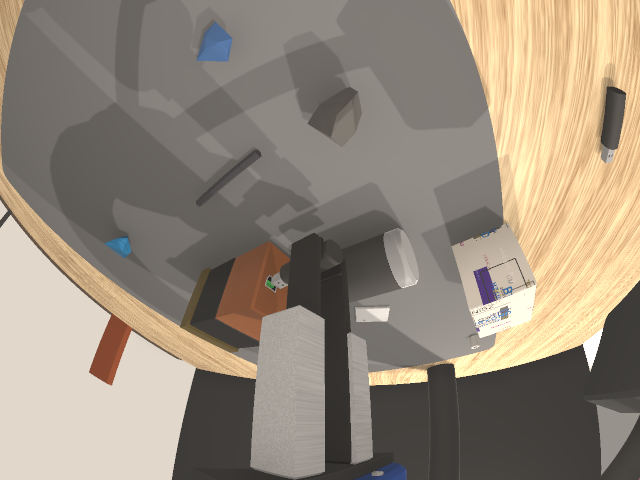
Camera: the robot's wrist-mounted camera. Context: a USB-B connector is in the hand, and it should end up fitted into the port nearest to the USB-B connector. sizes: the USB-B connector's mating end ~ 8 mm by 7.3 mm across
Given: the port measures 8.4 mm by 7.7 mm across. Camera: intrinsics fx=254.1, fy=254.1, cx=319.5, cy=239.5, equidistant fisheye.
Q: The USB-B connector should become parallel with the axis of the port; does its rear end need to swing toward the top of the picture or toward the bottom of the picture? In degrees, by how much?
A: 5° down
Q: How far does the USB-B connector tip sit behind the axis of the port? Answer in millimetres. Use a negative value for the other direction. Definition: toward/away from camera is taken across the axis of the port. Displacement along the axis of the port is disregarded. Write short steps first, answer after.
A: Leading end at (276, 281), port at (271, 283)
Gap along the axis ≈ 2.1 mm
Pushed straight in, it lands at (273, 282)
Its miss has a component of 2.2 px away from the viewer
Scale that way ≈ 1.02 px/mm
Offset = 2.2 / 1.02 = 2.2 mm
Final answer: 2.2
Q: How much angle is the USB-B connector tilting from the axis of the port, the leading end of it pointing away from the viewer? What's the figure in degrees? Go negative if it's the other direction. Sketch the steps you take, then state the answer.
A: If it were straight, the USB-B connector would be seen about 49° from end-on
It's seen about 44° from end-on
Its rear end leans 49 - 44 = 5° toward the viewer, so its leading end points away from the viewer
Final answer: 5
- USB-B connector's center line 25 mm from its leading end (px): (302, 268)
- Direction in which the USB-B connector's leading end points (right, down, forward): [-0.72, 0.42, 0.54]
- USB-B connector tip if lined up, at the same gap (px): (273, 282)
